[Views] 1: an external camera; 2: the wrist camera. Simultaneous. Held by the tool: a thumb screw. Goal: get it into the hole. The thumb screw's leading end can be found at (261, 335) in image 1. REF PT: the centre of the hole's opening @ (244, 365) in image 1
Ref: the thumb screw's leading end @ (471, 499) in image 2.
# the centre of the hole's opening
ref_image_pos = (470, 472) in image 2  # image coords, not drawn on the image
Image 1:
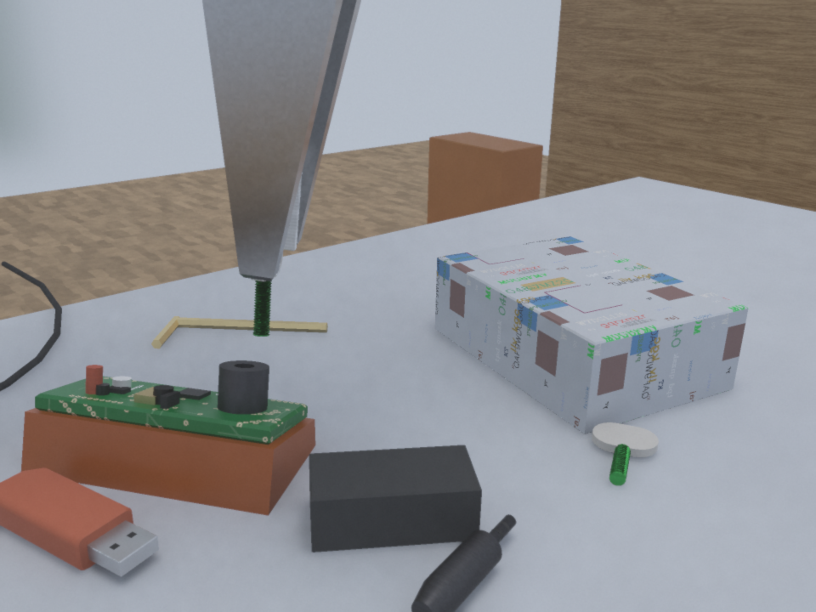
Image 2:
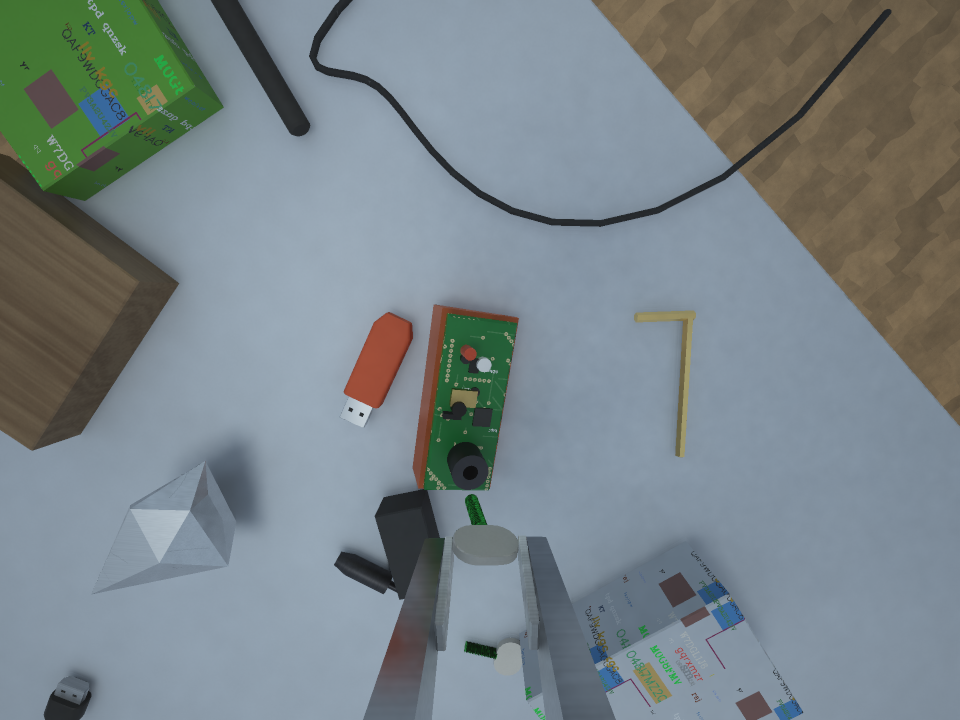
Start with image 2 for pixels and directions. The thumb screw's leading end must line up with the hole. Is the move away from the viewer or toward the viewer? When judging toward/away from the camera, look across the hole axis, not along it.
toward

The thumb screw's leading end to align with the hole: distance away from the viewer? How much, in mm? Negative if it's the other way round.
-4

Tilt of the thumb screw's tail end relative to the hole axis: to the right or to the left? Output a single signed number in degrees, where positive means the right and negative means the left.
-1

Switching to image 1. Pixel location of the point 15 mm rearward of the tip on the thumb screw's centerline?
(263, 284)

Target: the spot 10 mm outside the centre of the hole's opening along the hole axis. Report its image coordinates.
(246, 332)

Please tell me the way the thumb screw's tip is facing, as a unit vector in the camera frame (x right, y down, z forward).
[-0.07, 0.98, 0.16]

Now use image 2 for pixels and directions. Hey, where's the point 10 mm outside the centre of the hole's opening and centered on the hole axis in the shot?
(476, 486)

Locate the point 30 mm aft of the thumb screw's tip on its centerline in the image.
(490, 558)

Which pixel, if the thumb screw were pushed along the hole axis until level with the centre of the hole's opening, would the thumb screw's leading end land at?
(465, 485)

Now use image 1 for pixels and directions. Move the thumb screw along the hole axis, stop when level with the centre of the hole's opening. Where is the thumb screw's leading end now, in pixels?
(259, 368)
